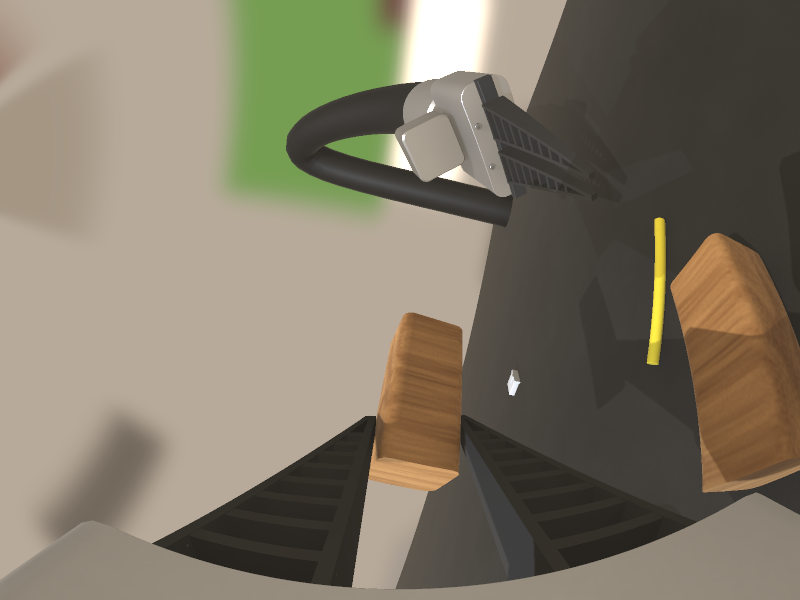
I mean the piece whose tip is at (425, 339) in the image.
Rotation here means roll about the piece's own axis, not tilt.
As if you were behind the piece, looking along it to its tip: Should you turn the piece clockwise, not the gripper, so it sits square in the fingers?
No
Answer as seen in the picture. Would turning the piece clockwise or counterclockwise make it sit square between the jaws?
Counterclockwise
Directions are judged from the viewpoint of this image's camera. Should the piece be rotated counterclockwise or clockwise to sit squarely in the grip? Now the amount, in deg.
Counterclockwise, 17°
